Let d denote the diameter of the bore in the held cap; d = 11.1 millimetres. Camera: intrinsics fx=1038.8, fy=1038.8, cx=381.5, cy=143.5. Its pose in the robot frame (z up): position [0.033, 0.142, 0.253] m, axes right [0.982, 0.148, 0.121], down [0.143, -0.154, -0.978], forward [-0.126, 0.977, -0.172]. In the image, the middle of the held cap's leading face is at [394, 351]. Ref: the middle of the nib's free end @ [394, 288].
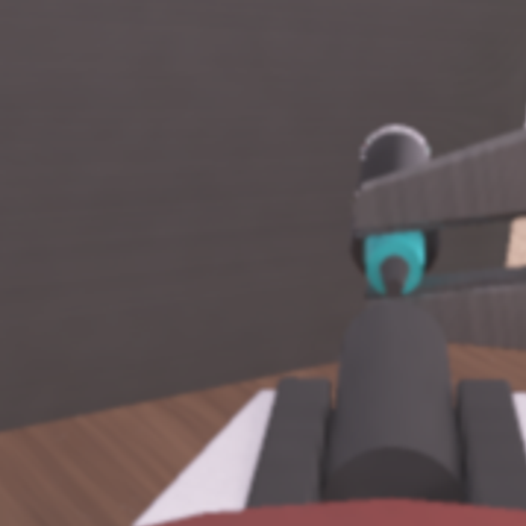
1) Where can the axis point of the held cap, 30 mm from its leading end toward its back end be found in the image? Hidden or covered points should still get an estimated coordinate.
[393, 463]
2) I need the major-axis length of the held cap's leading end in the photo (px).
106 px
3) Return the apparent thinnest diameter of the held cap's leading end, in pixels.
99 px
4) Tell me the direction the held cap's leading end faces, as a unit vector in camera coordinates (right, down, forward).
[0.02, -0.19, 0.98]
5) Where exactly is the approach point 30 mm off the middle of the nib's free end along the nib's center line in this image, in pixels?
[393, 368]
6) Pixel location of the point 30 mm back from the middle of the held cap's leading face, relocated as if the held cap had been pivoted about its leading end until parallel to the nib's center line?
[393, 463]
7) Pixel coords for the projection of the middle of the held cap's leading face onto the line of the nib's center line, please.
[393, 339]
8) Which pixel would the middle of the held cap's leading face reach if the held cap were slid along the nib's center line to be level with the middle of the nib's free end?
[394, 298]
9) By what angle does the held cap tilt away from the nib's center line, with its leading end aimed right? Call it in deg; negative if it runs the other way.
0
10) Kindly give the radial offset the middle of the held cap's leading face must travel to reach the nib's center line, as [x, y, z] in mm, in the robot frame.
[-0.3, -0.1, 1.6]
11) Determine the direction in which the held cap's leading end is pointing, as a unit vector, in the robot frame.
[-0.14, 0.99, 0.02]
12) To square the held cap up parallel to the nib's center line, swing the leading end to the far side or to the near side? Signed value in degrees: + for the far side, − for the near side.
0
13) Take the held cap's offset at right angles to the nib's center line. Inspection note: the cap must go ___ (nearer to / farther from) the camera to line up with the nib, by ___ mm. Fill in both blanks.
Nearer to, 1.6 mm
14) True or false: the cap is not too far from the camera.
False
